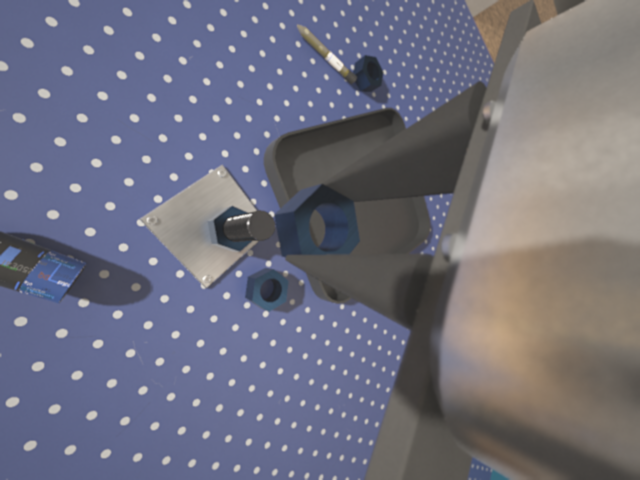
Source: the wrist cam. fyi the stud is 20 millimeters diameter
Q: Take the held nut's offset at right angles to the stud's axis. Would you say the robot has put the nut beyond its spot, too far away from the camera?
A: No
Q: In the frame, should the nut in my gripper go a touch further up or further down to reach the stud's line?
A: up
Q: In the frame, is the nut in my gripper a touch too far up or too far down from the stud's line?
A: down
